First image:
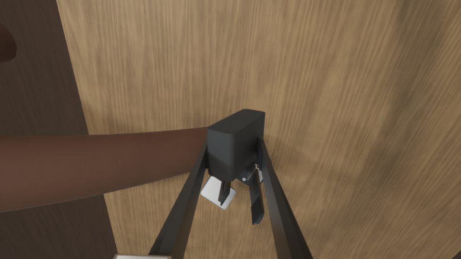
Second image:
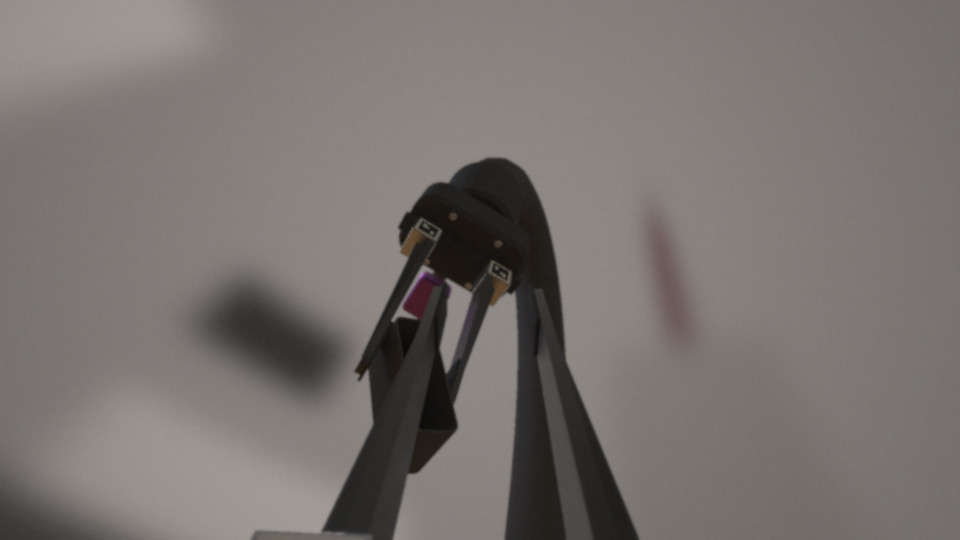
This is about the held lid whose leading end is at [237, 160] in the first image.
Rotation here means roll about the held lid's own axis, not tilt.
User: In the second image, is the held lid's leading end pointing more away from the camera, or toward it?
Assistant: Toward
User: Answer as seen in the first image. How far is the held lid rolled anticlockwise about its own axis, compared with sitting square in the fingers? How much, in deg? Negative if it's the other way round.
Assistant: -27.8
